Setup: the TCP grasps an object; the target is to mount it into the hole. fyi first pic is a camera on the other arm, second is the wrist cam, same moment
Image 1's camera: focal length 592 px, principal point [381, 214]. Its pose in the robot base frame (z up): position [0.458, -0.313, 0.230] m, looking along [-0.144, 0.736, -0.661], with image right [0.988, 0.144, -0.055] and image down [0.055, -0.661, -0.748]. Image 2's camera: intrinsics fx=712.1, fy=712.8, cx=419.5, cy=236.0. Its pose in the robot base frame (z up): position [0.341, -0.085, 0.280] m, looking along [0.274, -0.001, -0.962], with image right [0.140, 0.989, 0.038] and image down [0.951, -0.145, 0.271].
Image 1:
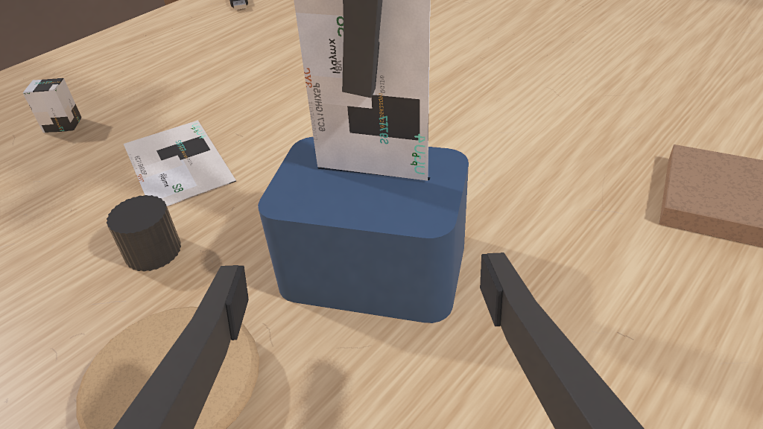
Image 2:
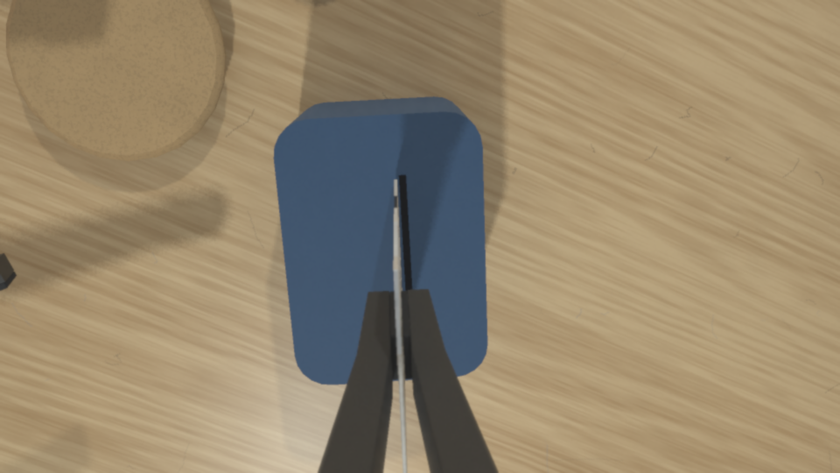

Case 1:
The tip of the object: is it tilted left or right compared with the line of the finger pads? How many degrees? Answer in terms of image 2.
right, 0.7°
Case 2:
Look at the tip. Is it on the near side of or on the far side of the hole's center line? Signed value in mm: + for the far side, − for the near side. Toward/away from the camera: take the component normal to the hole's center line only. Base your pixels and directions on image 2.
0.2
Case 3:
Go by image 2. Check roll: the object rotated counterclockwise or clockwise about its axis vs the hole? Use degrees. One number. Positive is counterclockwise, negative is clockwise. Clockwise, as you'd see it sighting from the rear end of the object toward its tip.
-0.9
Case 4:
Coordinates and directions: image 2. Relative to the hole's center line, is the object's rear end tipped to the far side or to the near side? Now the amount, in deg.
far side, 0.9°
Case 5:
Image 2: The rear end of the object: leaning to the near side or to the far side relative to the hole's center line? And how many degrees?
far side, 0.9°
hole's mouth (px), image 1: [372, 172]
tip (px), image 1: [371, 173]
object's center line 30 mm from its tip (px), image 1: [368, 119]
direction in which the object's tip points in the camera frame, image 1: [0.04, 0.74, 0.67]
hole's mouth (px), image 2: [407, 258]
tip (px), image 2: [399, 260]
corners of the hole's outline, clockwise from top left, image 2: [398, 175], [406, 174], [415, 335], [408, 336]
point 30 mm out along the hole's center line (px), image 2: [409, 289]
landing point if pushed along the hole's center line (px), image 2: [399, 259]
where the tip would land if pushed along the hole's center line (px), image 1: [371, 176]
